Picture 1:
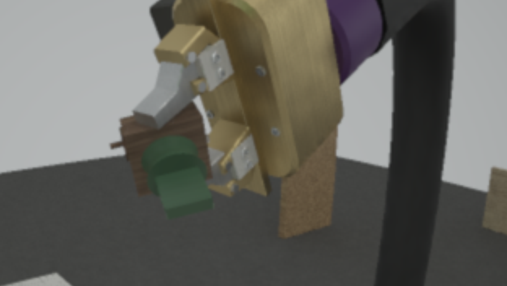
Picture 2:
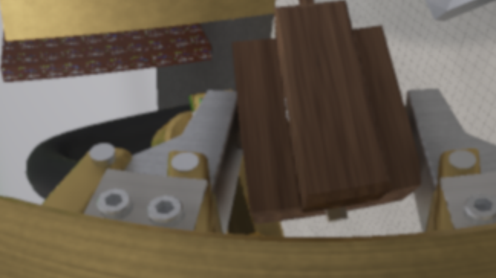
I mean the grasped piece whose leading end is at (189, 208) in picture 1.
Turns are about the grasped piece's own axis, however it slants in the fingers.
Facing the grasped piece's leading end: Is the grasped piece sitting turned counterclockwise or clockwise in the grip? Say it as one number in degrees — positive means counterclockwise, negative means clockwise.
-9.7

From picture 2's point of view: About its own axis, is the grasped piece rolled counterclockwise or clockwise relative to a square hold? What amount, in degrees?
9.7 degrees counterclockwise

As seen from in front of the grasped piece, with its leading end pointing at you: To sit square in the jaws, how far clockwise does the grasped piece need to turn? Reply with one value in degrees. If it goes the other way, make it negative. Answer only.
-9.7

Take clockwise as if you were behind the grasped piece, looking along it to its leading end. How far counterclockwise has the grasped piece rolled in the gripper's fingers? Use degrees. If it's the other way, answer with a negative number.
9.7
